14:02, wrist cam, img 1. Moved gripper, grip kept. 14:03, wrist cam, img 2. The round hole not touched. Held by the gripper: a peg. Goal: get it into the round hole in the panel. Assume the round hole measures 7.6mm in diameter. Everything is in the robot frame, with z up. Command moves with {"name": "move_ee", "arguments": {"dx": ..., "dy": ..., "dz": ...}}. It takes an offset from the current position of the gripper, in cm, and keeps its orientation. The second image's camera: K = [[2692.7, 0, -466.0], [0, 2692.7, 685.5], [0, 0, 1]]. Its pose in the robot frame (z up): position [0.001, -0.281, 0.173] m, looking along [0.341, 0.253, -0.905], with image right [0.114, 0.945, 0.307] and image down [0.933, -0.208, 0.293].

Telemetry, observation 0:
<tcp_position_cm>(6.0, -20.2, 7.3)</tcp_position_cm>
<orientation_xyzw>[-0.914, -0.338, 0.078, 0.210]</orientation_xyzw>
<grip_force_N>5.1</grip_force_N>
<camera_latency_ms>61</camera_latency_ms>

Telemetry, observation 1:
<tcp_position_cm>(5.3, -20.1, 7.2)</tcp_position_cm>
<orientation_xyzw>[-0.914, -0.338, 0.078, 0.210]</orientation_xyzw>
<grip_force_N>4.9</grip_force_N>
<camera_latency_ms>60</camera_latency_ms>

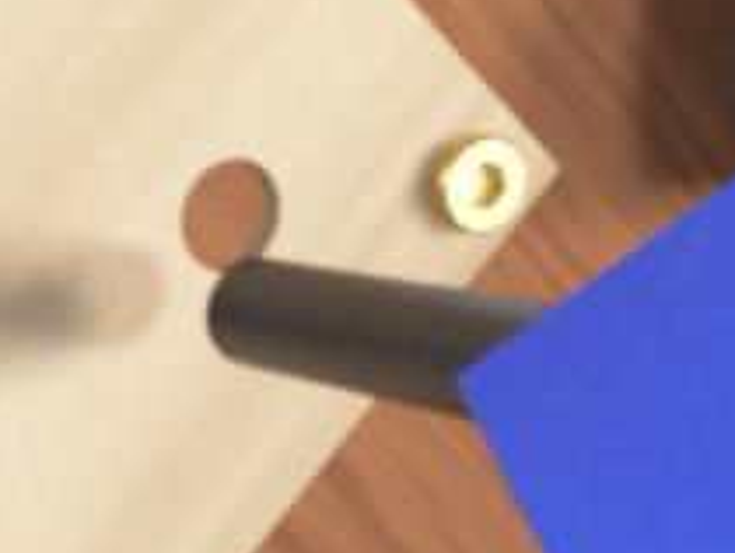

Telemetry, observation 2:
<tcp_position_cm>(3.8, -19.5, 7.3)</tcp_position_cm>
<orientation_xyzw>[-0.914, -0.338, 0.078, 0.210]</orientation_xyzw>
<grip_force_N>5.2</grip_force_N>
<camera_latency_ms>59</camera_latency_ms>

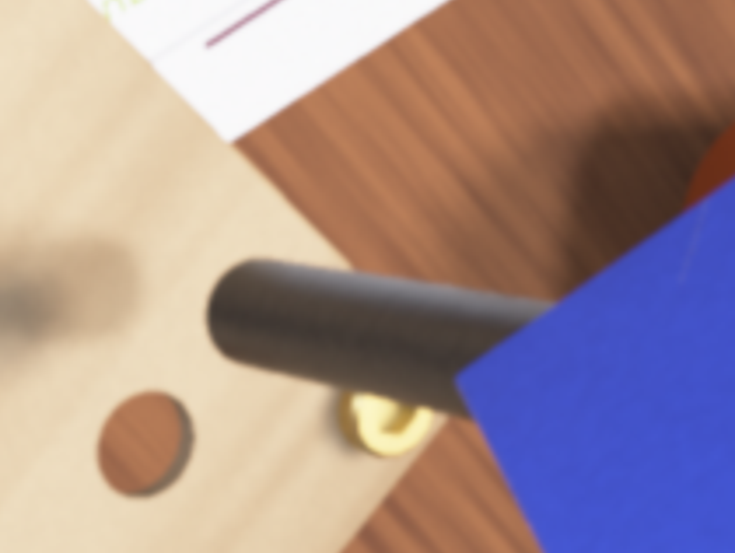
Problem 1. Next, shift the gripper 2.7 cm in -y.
{"name": "move_ee", "arguments": {"dx": 0.0, "dy": -2.7, "dz": 0.0}}
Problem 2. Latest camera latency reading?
59 ms
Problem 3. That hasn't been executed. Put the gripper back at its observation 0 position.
{"name": "move_ee", "arguments": {"dx": 2.2, "dy": -0.7, "dz": 0.0}}
